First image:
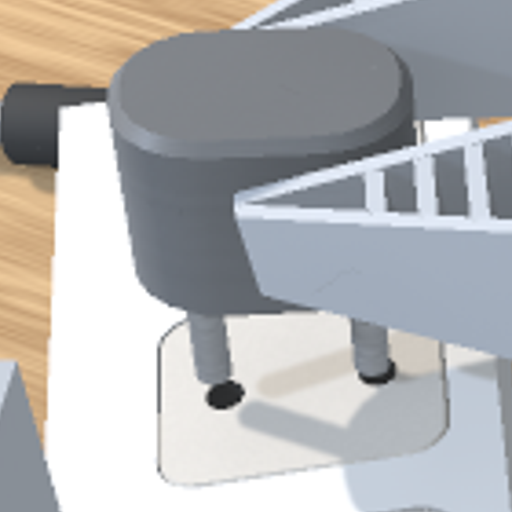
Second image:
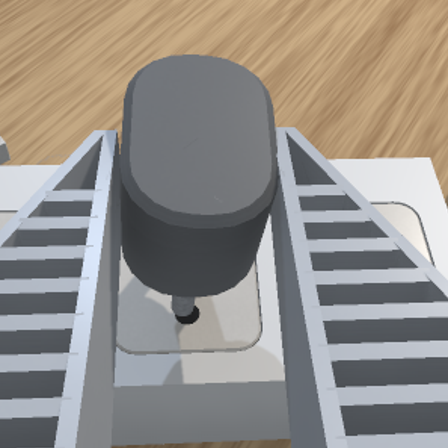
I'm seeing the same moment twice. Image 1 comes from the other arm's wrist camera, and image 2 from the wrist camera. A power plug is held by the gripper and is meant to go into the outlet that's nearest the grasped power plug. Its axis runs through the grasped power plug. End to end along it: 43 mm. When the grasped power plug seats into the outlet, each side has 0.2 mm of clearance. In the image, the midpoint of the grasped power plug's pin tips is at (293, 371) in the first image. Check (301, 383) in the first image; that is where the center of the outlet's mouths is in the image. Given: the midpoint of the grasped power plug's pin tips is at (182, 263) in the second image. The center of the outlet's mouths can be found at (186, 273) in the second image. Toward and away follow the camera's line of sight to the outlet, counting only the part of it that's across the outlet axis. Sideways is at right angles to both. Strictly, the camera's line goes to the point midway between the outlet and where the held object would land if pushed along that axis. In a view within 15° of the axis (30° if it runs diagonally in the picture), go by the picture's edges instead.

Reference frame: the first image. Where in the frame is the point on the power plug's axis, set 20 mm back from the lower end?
(279, 243)
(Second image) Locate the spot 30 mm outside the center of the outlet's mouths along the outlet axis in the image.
(182, 171)
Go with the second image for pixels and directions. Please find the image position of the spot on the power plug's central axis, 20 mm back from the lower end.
(189, 209)
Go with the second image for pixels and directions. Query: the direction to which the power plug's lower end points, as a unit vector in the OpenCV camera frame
[-0.12, 0.56, 0.82]
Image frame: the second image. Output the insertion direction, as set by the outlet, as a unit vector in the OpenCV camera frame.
[-0.02, 0.67, 0.74]
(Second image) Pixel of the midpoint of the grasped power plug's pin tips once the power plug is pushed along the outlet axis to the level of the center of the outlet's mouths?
(182, 272)
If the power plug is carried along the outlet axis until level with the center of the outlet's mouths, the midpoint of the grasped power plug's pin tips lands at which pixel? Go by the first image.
(299, 388)
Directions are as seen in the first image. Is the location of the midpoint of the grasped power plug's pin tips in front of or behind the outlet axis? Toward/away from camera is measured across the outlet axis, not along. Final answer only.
In front
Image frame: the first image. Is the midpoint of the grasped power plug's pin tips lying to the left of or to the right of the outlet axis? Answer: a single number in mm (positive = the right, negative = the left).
-0.4
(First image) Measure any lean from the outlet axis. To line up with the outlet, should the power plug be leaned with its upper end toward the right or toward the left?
Its upper end should be leaned toward the left.
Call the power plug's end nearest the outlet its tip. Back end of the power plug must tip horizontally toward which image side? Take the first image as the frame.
Left
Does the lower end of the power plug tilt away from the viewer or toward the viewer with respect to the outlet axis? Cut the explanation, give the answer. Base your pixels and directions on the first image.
Toward
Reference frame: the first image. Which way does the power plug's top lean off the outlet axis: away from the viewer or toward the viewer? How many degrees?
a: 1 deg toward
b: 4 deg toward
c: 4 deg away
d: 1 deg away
c
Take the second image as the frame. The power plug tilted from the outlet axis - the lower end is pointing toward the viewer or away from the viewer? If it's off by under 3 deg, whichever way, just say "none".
Away
